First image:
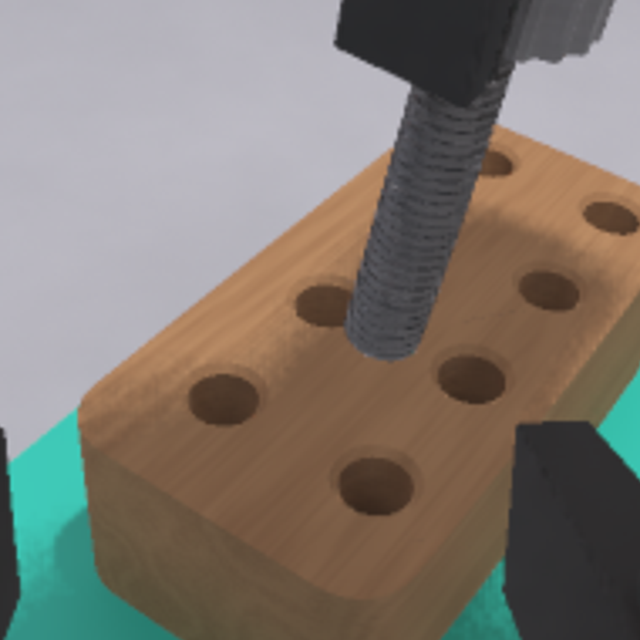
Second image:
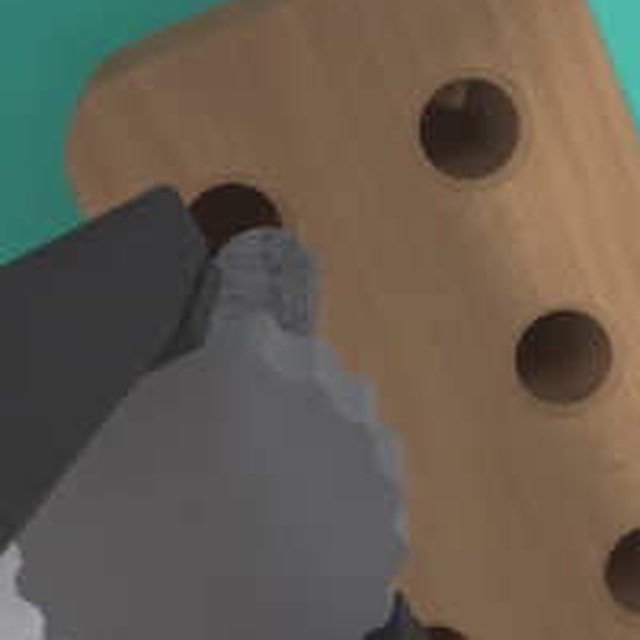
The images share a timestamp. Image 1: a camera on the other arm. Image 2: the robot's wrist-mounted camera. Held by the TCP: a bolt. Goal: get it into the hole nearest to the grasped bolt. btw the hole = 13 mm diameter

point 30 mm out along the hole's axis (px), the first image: (396, 349)
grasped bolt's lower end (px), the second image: (266, 278)

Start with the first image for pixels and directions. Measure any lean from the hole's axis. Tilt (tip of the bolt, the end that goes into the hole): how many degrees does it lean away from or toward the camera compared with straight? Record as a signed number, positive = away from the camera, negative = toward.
3°

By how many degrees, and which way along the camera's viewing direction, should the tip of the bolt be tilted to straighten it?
3° toward the camera
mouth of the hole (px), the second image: (233, 236)
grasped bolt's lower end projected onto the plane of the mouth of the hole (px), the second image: (251, 225)
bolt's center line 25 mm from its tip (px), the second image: (250, 350)

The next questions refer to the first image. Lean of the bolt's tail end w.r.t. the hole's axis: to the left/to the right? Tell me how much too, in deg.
7 deg right

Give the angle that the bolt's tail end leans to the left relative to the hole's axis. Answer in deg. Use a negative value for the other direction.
-7
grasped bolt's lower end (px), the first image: (381, 333)
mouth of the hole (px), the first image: (376, 480)
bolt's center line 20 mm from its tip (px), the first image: (413, 235)
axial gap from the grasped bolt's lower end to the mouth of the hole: 31.7 mm
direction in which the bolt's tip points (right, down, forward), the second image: [0.00, -0.28, 0.96]

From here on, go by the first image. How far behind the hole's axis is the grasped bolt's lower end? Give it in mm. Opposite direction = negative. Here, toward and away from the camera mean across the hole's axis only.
1.0

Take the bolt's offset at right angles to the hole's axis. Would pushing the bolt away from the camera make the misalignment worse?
Yes
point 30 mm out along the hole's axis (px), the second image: (244, 287)
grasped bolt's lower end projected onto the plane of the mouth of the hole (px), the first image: (362, 473)

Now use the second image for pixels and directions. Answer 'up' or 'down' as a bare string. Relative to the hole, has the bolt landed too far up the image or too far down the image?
up
